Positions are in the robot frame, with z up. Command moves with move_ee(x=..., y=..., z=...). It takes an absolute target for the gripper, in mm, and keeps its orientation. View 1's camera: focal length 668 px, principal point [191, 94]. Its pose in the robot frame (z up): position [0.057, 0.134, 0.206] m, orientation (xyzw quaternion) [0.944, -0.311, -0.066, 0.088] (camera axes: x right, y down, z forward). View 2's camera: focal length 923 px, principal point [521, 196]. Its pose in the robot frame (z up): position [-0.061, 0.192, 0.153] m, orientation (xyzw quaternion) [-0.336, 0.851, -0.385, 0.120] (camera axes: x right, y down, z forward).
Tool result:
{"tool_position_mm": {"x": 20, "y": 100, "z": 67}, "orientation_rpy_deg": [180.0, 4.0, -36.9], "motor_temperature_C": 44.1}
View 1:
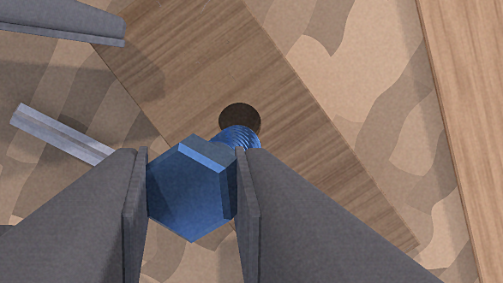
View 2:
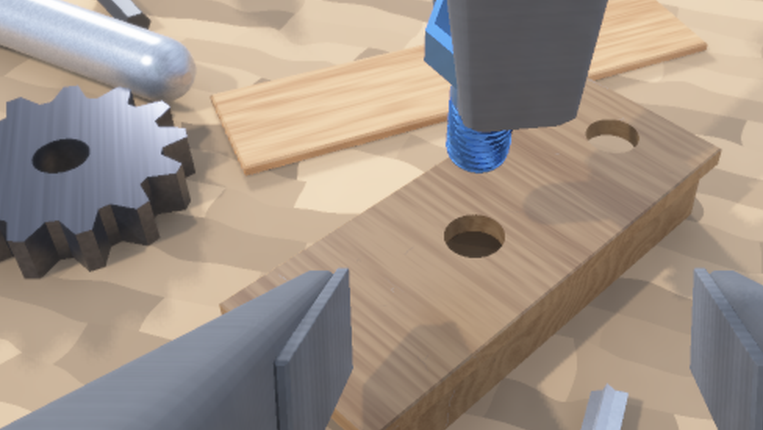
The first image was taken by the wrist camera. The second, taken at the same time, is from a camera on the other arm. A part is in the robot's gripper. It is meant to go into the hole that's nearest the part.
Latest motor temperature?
44.1 C
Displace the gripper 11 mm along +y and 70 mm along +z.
move_ee(x=20, y=111, z=137)
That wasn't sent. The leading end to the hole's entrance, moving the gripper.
move_ee(x=20, y=100, z=44)
